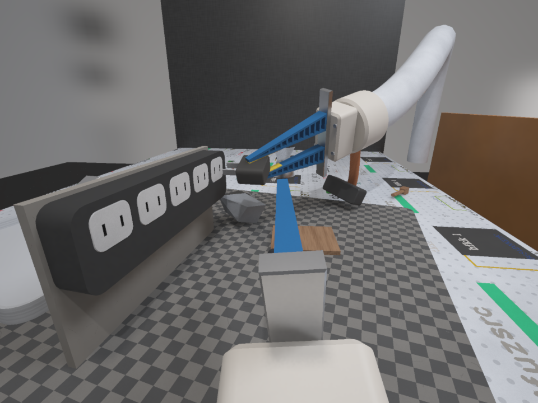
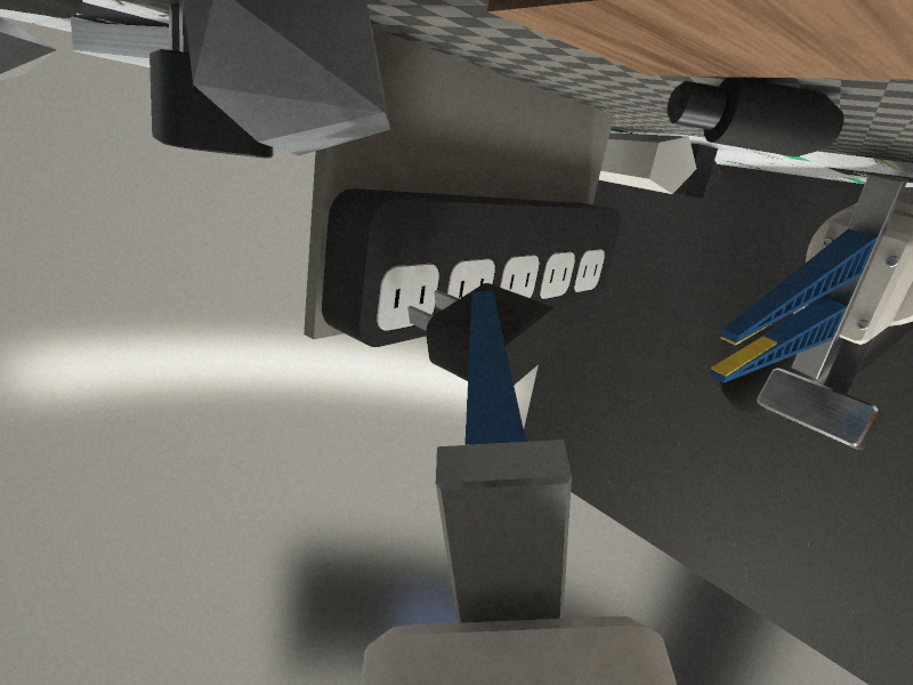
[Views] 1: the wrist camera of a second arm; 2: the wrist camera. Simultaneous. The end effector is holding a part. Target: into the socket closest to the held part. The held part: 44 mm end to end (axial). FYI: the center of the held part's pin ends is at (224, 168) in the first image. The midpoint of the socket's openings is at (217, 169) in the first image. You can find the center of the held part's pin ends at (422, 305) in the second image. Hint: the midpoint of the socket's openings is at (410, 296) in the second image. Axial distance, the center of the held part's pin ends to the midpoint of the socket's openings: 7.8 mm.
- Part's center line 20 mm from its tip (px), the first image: (243, 169)
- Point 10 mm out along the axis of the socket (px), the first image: (226, 169)
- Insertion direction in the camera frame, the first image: [-0.97, -0.08, 0.22]
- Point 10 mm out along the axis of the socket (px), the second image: (430, 305)
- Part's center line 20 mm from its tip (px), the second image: (466, 324)
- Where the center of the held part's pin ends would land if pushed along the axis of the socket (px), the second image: (406, 299)
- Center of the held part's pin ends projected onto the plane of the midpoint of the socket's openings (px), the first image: (217, 168)
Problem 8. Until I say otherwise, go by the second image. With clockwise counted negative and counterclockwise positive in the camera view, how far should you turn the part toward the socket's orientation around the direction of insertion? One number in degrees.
-20.4°
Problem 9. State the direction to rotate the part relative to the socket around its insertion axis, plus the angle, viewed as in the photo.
clockwise, 20.4°
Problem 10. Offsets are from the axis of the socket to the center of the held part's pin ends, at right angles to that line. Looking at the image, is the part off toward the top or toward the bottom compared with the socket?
It's off toward the bottom of the image.
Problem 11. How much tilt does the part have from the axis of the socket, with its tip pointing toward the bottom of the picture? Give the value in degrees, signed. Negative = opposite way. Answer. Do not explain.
-0.9
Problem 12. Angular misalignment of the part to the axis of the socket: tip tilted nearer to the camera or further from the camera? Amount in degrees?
Further, 0.6°
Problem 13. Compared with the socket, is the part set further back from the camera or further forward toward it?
Further forward
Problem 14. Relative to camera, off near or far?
Near
